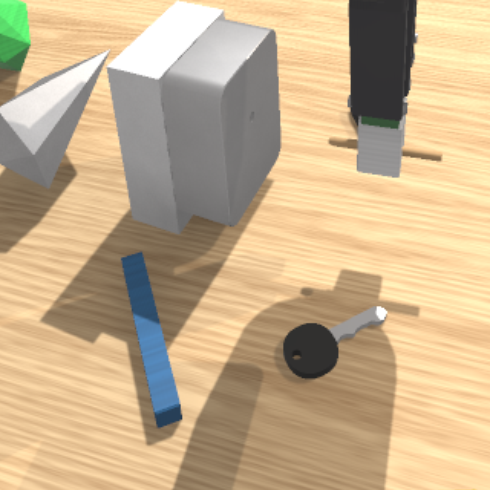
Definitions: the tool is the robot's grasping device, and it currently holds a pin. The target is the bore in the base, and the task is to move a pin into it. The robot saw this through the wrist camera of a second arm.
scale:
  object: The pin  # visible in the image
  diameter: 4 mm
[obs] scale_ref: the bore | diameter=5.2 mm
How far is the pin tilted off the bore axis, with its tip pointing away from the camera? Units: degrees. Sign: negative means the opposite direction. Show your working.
If it were straight, the pin would be seen about 75° from end-on
It's seen about 82° from end-on
Its rear end leans 82 - 75 = 7° further from the camera, so its tip points nearer to the camera
So: -7
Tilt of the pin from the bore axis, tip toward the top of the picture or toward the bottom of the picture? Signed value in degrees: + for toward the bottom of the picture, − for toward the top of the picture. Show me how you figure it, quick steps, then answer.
Tip at [328, 140]
30 mm back along its center line: [398, 150]
If it were straight, that would be at [396, 157]
The difference has a component of 7.5 px toward the top of the picture
At about 2.42 px/mm, that's 7.5 / 2.42 = 3.1 mm
Its rear end leans asin(3.1 / 30) = 6° that way, so its tip points toward the bottom of the picture
So: 6
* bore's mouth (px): [251, 117]
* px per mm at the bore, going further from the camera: 0.8
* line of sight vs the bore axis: 69 deg
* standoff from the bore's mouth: 36.9 mm
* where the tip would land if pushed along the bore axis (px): [252, 120]
